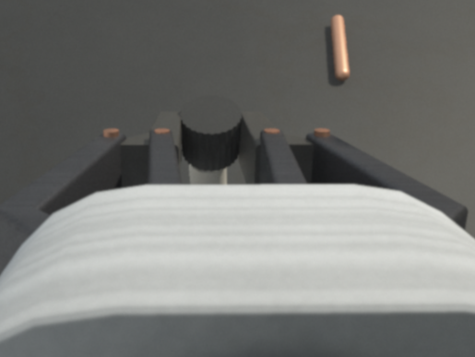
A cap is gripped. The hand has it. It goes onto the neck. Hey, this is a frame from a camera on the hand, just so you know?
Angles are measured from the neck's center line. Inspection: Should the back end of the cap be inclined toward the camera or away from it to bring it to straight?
The back end should be inclined 6° toward the camera.

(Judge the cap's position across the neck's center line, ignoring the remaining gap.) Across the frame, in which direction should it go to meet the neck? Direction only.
left

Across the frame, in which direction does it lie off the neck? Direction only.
right
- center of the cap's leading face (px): (210, 150)
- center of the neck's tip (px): (207, 157)
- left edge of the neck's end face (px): (188, 158)
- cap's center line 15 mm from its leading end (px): (210, 121)
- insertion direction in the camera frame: [0.04, 0.64, 0.76]
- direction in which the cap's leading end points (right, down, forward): [0.02, 0.73, 0.69]
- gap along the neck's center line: 4.8 mm
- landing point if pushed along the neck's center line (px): (210, 158)
